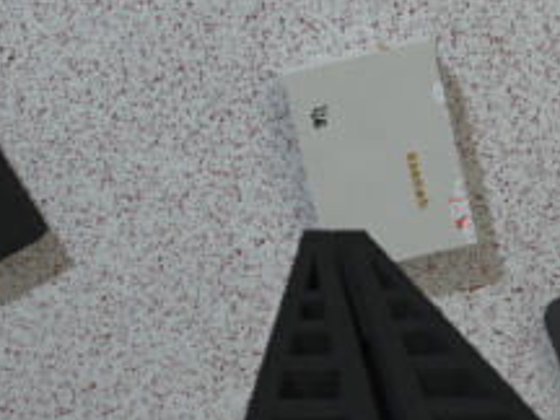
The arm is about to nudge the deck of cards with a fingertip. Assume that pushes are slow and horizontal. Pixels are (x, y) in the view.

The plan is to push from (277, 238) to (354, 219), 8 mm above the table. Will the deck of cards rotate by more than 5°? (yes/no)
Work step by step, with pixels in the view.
In the view, it goes mostly right.
The center of mass is at (377, 154).
The push's line passes below the center of mass.
Pushing right, below the center of mass, turns it counterclockwise.
Answer: yes
